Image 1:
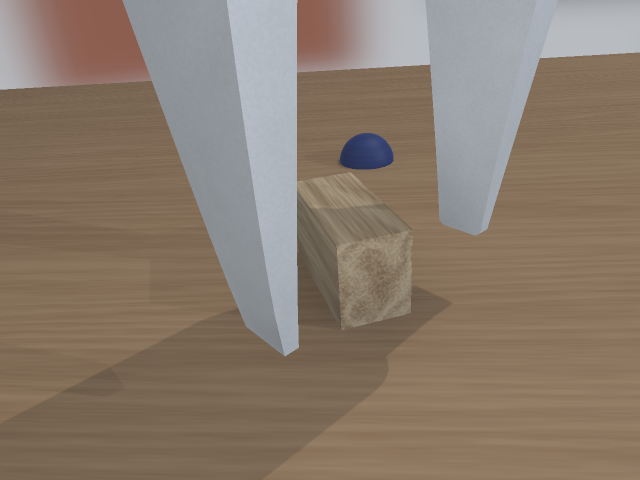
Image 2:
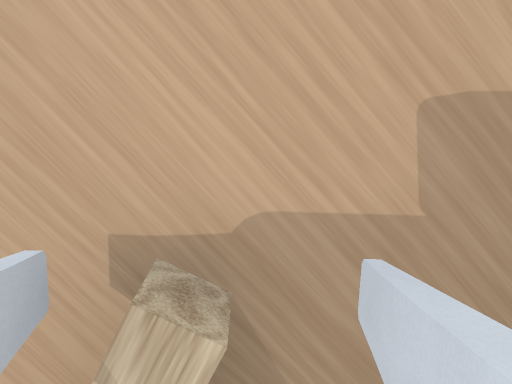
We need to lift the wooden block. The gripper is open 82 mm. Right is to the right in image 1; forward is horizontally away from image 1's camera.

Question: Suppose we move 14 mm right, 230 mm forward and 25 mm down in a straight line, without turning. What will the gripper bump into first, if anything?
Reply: The wooden block
